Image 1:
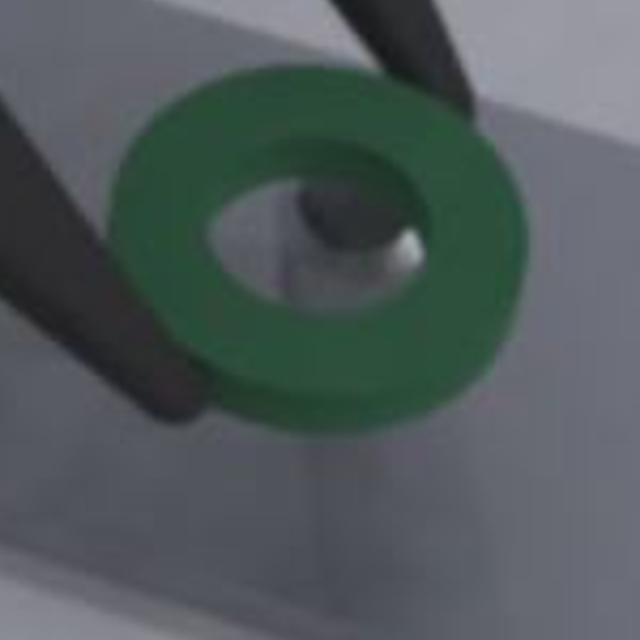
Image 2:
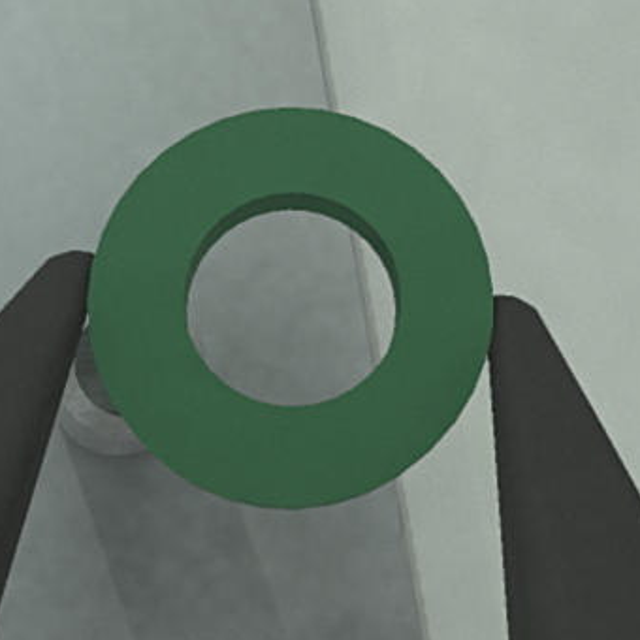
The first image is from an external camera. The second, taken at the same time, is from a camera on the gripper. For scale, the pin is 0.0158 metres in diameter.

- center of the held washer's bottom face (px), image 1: x=313, y=266
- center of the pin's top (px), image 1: x=358, y=200
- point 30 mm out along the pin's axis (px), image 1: x=357, y=18
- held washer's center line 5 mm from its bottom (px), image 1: x=317, y=230
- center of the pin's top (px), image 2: x=132, y=359
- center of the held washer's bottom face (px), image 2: x=291, y=310
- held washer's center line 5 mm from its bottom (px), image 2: x=293, y=299
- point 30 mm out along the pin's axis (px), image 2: x=157, y=303
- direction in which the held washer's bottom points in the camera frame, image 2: [-0.08, 0.33, 0.94]
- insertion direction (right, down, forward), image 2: [-0.24, 0.30, 0.92]
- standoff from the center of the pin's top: 11.5 mm
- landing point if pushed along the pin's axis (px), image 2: x=272, y=330
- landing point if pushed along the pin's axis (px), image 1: x=314, y=332

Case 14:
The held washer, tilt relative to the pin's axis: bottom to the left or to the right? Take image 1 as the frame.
left

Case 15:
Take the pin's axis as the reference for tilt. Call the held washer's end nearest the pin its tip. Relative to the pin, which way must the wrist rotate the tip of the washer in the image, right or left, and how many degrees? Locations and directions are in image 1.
Right, 5 degrees

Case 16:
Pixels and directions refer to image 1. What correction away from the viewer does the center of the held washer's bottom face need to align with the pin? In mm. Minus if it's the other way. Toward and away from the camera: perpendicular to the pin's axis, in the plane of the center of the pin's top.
14.4

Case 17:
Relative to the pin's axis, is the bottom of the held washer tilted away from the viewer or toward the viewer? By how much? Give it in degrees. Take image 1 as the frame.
toward, 7°

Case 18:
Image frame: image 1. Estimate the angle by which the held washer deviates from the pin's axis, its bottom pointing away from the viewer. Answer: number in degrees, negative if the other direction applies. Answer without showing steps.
-7

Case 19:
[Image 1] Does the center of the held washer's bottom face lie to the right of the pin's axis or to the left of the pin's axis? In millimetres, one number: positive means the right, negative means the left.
-4.3

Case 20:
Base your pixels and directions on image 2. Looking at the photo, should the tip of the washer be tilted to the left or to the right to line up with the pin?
To the left.
